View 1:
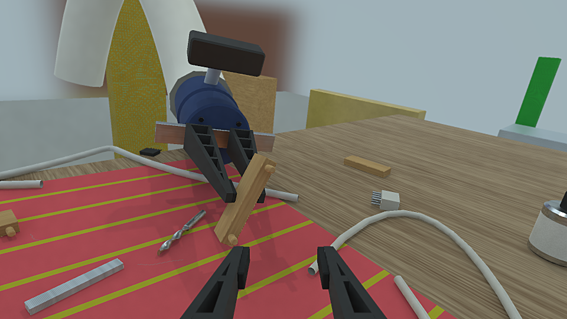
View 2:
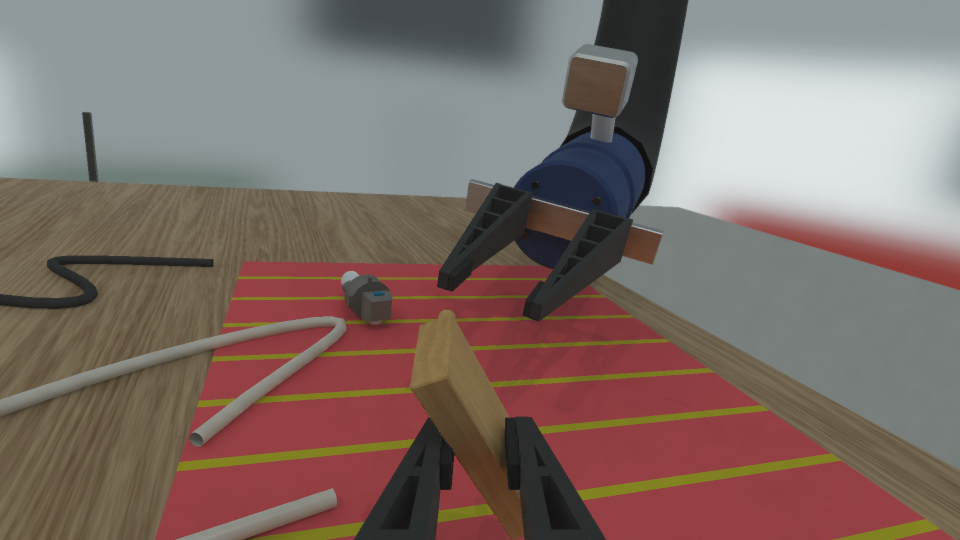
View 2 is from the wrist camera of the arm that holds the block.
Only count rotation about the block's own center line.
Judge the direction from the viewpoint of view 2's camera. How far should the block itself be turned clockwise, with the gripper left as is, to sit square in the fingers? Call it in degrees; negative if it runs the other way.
23.1
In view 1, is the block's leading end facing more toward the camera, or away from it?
Toward
